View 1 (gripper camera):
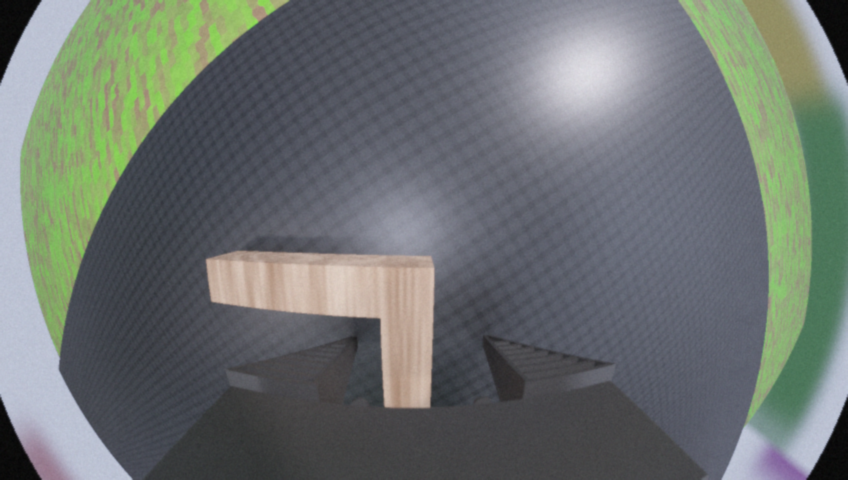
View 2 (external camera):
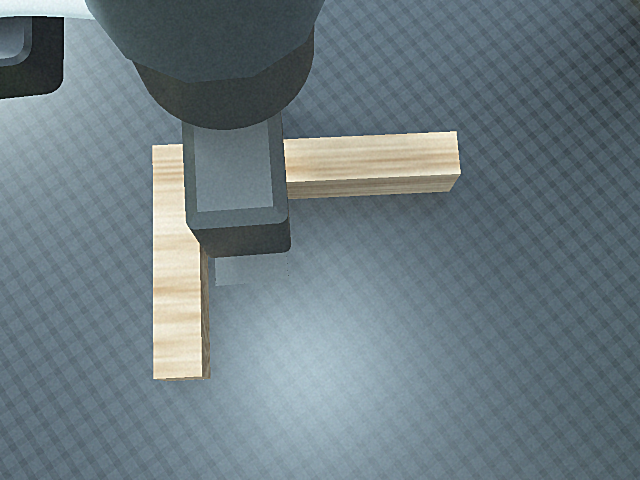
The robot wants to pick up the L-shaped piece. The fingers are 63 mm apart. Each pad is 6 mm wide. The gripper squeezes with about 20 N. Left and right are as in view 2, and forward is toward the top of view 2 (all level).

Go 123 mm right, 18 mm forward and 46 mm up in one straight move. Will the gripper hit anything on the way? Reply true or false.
false
